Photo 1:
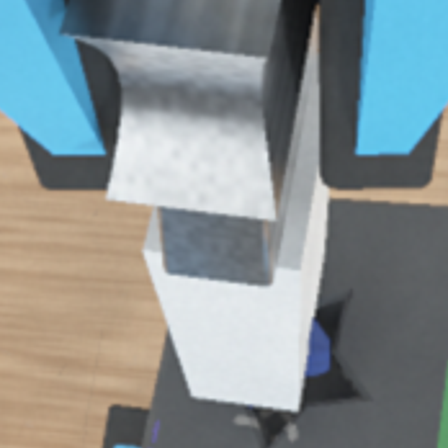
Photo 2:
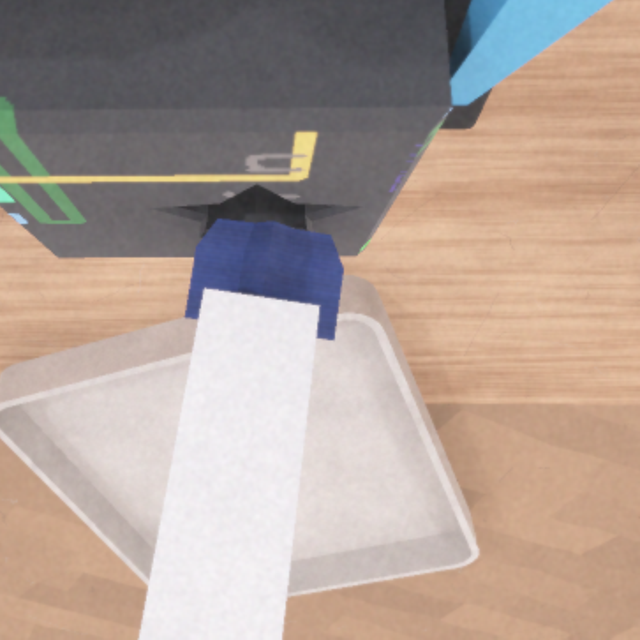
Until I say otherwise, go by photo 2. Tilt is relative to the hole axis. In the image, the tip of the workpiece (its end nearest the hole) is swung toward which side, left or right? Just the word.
right
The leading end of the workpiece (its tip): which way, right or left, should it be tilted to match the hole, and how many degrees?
Left, 9°
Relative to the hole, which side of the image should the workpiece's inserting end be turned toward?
Left
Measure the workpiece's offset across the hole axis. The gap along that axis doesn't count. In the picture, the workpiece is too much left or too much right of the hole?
Too much right
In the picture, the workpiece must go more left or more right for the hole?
More left
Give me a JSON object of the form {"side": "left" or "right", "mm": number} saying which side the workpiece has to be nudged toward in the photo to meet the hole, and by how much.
{"side": "left", "mm": 2}
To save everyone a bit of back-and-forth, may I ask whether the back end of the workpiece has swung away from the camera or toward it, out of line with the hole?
Away
